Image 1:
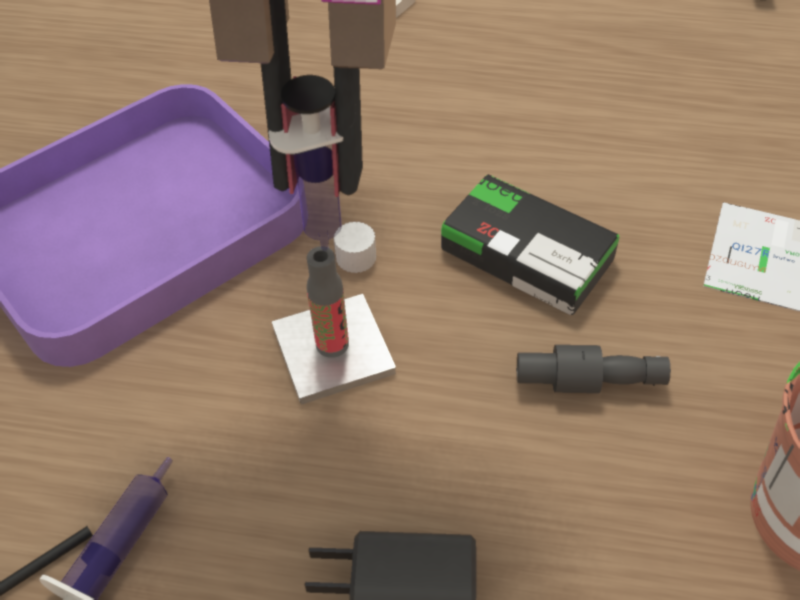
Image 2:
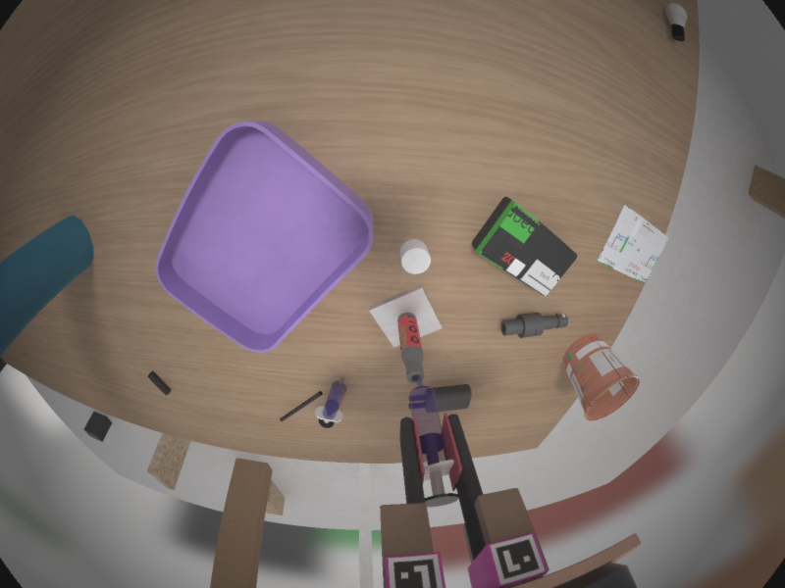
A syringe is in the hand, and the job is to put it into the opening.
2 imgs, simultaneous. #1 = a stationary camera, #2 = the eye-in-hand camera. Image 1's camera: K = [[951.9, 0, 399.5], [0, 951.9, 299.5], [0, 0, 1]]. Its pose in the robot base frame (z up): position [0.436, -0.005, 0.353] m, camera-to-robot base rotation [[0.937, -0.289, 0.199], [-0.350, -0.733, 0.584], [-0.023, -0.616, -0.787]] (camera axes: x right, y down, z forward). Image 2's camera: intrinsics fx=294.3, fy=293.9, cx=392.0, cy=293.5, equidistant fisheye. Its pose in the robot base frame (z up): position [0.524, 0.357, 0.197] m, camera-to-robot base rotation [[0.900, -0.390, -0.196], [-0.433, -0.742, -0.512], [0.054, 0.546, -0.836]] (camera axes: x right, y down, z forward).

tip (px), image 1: (324, 247)
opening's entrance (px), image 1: (320, 256)
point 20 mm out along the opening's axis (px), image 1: (315, 219)
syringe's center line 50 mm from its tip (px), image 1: (314, 151)
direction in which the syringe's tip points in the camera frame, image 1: [0.01, 0.60, 0.80]
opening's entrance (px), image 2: (415, 378)
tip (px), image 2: (418, 377)
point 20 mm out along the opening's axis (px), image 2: (419, 405)
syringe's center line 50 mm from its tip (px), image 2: (432, 453)
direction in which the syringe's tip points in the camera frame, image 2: [-0.07, -0.56, 0.82]
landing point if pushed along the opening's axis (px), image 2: (418, 374)
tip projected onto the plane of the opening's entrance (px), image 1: (325, 250)

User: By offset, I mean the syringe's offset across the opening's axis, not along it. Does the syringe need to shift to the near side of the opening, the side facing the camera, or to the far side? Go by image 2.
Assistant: far

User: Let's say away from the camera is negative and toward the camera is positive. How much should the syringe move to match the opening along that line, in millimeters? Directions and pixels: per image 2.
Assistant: -2.6 mm

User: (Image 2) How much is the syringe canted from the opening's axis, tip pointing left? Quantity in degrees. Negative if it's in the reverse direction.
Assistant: 1

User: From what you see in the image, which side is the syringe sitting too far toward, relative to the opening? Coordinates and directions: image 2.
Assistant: The right

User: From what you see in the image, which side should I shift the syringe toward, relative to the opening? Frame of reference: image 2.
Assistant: The left

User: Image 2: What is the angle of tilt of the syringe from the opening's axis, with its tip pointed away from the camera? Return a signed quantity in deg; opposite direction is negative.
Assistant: -1
